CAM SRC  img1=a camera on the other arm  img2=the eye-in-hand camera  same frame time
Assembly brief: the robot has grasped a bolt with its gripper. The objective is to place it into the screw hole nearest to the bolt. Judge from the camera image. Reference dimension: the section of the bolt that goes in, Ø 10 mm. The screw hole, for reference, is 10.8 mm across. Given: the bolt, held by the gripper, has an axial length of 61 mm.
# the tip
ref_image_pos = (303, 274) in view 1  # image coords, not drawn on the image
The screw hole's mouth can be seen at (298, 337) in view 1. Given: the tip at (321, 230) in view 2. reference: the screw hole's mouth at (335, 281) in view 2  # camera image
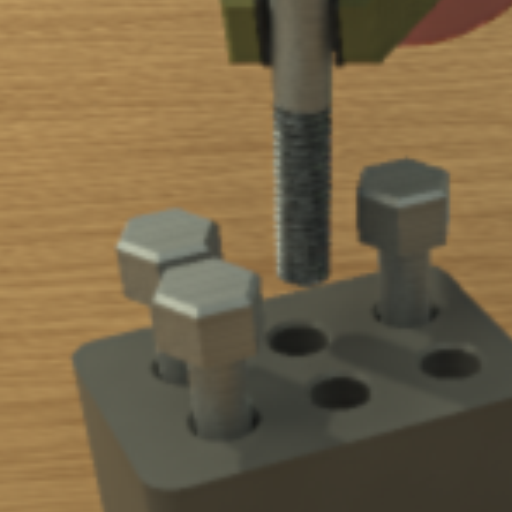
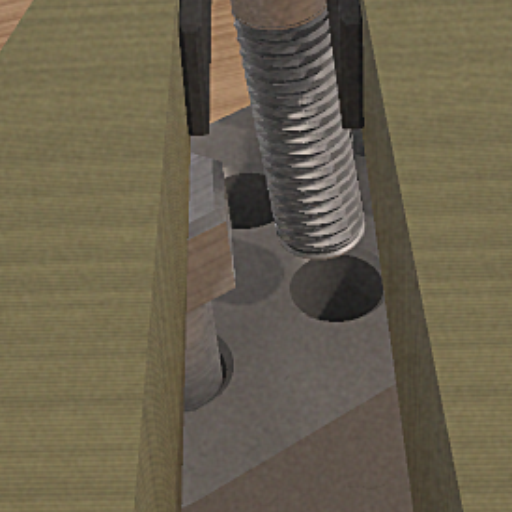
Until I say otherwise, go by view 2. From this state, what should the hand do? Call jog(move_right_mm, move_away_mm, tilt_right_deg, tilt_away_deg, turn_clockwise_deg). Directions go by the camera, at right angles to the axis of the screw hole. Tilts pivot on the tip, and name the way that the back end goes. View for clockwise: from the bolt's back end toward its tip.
jog(1.1, 3.1, 3, 1, 0)
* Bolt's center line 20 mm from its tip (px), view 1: (302, 163)
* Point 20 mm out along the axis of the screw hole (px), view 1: (290, 233)
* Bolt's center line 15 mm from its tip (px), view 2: (302, 123)
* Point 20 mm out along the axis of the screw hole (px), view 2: (324, 145)
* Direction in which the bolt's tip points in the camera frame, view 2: [0.19, 0.84, 0.50]
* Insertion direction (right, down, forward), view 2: [0.13, 0.86, 0.50]
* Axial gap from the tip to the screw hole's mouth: 10.8 mm
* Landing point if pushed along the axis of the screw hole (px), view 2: (327, 301)
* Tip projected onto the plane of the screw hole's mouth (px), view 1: (307, 329)
